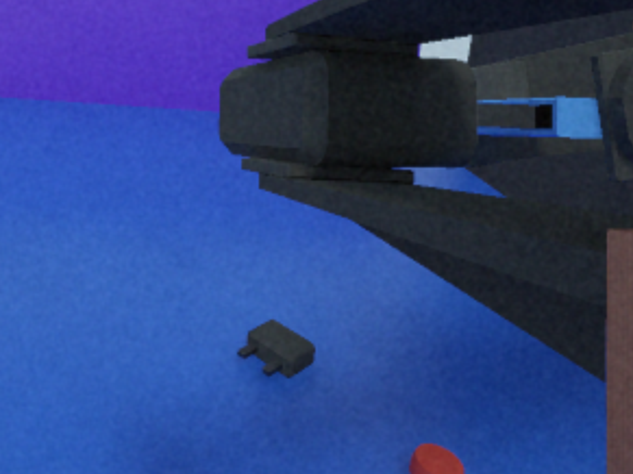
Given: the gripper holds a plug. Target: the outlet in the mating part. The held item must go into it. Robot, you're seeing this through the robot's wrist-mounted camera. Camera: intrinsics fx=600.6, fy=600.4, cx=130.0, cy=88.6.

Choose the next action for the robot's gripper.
It's lined up and straight, so push it straight in.
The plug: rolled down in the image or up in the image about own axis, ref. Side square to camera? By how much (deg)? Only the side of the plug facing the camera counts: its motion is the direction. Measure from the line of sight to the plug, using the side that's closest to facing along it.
2.0° up
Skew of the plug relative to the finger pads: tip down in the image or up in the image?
up
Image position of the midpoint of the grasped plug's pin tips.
x=475, y=117
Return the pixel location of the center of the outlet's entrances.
x=487, y=117
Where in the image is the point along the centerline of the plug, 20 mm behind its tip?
x=384, y=114
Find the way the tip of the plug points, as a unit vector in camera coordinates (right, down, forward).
[0.98, 0.04, 0.21]
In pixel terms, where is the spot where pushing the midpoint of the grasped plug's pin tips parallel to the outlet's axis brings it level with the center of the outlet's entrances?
x=487, y=117
